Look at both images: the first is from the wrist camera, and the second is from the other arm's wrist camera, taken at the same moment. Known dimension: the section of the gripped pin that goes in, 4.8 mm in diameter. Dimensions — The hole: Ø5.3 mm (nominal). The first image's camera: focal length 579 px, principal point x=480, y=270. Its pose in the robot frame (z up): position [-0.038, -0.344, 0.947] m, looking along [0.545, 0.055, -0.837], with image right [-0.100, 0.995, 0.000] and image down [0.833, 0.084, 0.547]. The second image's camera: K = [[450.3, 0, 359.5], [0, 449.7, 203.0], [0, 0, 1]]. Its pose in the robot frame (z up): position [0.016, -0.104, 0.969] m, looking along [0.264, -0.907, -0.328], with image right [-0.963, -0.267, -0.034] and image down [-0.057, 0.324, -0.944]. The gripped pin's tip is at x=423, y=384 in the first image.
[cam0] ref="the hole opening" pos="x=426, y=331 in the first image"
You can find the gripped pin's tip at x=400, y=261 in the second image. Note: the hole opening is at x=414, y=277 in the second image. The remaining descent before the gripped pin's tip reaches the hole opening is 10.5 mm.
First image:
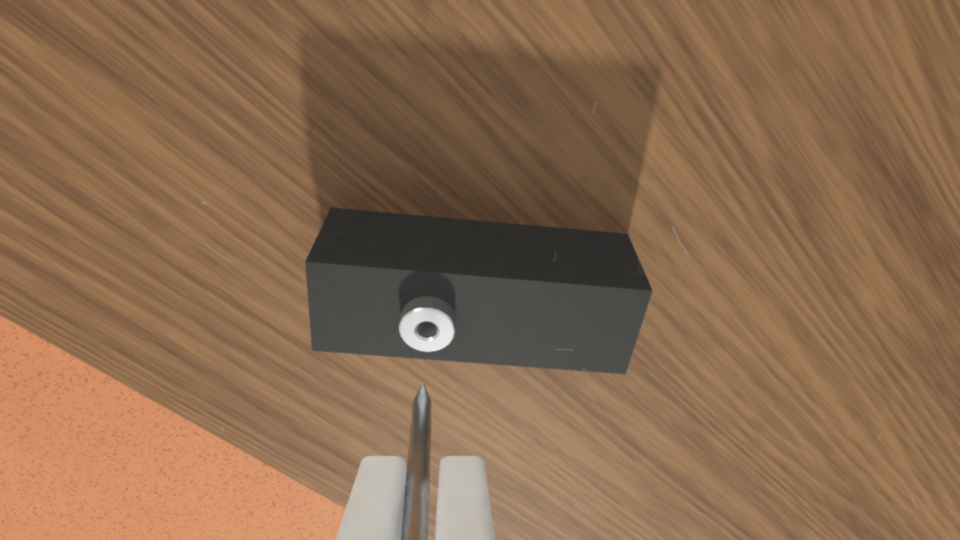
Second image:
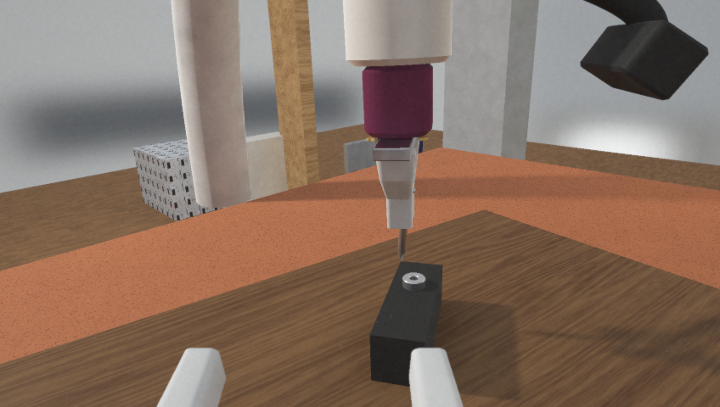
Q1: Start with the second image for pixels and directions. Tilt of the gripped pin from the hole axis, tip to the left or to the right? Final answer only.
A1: Left
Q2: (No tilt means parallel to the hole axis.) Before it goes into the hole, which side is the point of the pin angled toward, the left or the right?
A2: It's angled toward the left.
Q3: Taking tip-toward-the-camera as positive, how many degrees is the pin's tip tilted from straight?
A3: -3 degrees
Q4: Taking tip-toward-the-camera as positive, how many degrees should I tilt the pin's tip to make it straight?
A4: 3 degrees
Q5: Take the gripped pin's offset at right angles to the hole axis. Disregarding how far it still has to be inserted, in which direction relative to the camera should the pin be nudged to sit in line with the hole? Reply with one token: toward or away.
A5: toward
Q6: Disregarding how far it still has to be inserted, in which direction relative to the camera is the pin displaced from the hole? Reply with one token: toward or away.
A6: away
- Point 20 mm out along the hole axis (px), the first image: x=420, y=388
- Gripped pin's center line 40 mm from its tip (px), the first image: x=414, y=528
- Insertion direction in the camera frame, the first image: [0.00, -0.55, 0.84]
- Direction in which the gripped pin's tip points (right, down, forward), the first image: [-0.05, -0.48, 0.88]
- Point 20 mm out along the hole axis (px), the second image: x=414, y=247
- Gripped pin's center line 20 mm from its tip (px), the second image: x=403, y=231
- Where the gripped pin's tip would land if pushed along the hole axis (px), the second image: x=400, y=276
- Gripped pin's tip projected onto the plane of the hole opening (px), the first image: x=426, y=355
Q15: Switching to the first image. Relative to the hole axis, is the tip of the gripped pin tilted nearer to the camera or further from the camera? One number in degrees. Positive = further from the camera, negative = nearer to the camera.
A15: 5
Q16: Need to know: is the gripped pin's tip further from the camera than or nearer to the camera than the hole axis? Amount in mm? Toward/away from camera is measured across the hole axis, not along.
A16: Further, 8 mm
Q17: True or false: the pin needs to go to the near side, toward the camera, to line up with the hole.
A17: True
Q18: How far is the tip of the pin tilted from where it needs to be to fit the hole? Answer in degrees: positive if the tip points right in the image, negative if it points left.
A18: -2°
